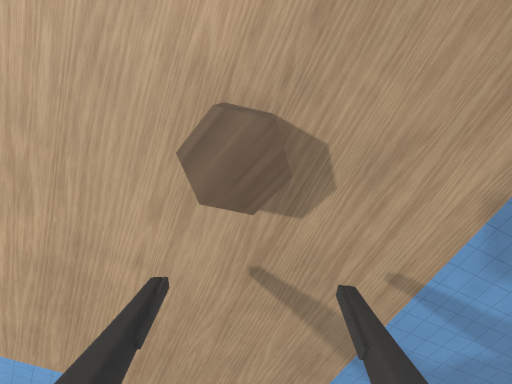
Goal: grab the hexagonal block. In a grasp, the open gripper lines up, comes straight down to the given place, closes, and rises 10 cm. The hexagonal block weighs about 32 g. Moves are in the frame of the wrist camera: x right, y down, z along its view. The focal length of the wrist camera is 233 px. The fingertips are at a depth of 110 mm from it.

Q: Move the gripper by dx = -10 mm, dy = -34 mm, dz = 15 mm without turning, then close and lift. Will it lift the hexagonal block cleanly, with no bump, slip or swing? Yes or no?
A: No

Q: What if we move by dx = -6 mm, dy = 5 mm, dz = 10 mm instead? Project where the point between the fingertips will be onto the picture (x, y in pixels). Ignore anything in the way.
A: [241, 287]

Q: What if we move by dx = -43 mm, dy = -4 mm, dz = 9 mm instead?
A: [169, 270]
